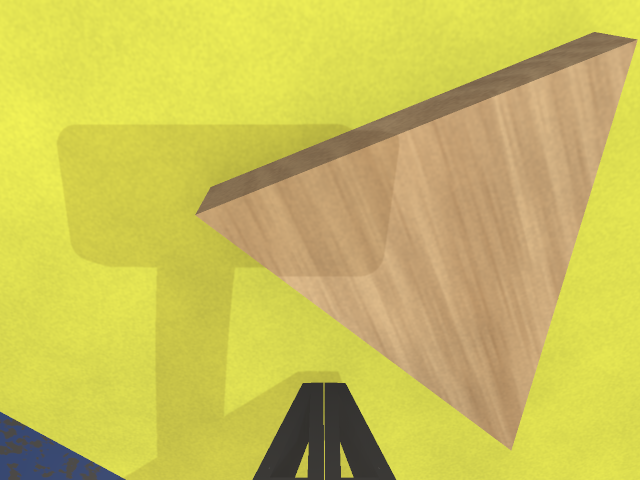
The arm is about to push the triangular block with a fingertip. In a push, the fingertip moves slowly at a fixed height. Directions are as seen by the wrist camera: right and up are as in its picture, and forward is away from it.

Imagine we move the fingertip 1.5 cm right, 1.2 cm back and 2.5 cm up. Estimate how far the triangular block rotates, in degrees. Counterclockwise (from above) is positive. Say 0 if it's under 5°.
0
